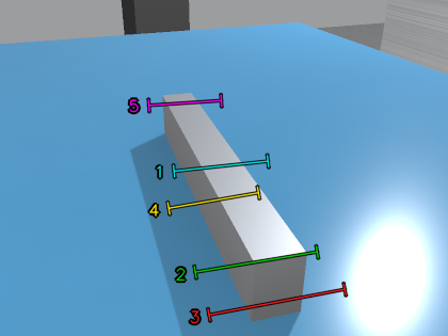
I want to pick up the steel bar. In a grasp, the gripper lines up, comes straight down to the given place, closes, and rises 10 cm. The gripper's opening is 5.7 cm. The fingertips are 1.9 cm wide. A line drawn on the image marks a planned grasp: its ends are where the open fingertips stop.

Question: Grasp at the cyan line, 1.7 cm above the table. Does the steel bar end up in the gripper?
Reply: Yes.
